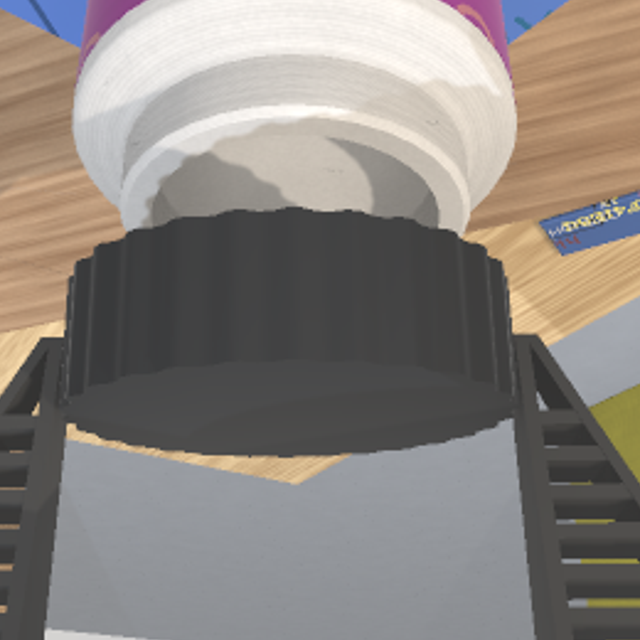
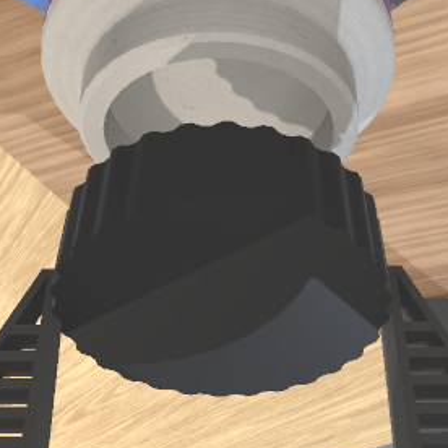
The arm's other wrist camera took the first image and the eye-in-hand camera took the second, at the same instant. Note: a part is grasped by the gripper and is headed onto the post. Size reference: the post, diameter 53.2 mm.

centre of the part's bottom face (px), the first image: (289, 295)
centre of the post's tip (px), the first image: (295, 226)
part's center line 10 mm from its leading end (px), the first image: (290, 366)
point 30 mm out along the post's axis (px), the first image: (295, 407)
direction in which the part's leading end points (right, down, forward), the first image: [-0.02, -0.95, 0.33]
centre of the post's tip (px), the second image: (219, 139)
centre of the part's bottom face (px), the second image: (223, 241)
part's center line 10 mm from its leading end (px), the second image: (222, 283)
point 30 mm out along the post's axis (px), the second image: (218, 280)
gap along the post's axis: 17 mm
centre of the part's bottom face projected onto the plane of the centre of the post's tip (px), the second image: (223, 166)
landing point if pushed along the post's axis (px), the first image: (290, 192)
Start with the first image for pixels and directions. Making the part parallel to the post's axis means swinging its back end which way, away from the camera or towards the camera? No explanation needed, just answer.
towards
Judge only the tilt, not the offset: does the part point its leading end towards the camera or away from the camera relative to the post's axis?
towards
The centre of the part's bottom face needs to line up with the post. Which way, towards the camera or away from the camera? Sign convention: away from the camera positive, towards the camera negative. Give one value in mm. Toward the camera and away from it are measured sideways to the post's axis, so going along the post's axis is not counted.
9
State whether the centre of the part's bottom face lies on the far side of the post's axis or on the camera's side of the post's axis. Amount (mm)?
9 mm to the camera's side
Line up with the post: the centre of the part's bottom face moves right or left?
right
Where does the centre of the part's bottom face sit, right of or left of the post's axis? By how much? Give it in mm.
1 mm left
